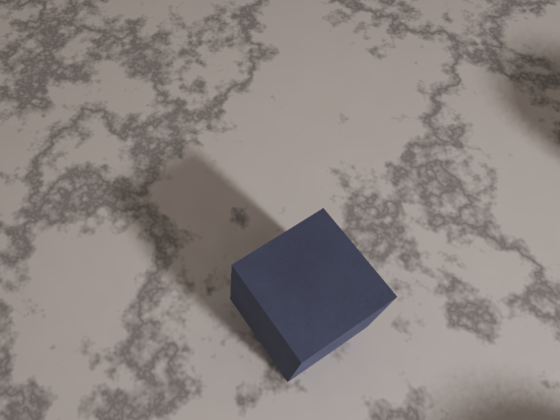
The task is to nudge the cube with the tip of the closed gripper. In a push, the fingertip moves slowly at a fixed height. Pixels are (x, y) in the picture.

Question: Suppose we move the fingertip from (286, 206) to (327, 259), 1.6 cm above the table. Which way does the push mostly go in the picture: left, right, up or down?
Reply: down

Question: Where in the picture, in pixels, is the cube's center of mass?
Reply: (304, 298)

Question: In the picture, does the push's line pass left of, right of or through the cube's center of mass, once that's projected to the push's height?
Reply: Right of it

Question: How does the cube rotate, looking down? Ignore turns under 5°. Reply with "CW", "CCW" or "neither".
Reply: CW
